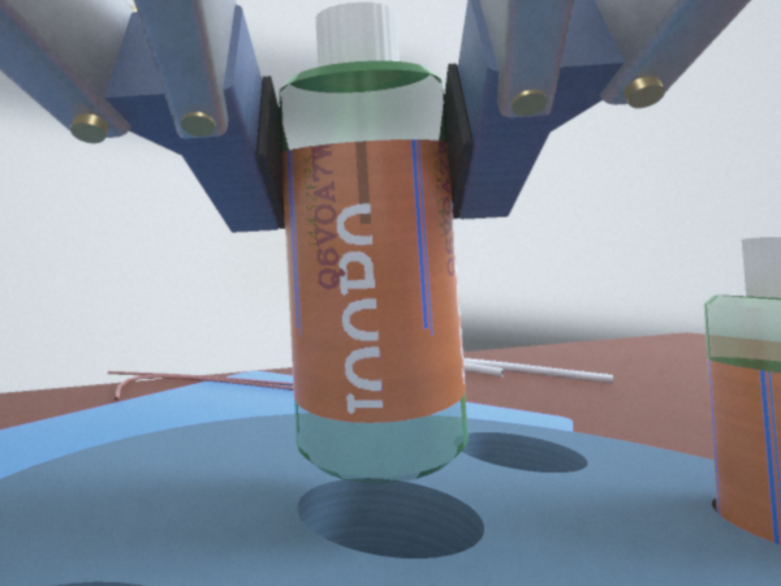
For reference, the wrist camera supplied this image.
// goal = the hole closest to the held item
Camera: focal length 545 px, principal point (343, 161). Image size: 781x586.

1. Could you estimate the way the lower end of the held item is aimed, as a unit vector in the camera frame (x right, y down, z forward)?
[0.06, 1.00, -0.07]

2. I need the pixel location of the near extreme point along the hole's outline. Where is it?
(388, 557)

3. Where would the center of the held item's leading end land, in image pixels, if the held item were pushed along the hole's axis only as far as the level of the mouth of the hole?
(378, 511)

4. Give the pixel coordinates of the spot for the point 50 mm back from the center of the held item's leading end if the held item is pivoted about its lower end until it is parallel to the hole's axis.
(396, 172)

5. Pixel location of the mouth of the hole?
(389, 511)

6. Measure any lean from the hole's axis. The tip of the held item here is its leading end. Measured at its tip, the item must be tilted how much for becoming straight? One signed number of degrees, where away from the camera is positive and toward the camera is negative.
-9°

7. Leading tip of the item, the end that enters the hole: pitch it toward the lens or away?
Toward the lens

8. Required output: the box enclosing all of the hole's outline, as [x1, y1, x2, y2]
[298, 478, 484, 558]

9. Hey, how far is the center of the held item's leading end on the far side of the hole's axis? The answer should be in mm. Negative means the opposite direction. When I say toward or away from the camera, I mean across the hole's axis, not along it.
-0.2

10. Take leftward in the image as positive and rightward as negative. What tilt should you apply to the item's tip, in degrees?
7°

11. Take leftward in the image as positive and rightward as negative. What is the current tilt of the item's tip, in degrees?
-7°

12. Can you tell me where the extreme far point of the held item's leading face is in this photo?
(383, 415)

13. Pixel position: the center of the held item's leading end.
(382, 444)

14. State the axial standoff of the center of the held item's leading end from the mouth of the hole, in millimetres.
10.7 mm

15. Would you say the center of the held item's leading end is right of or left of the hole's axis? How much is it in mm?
Left, 1.9 mm

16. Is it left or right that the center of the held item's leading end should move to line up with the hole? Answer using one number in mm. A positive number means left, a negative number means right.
-1.9
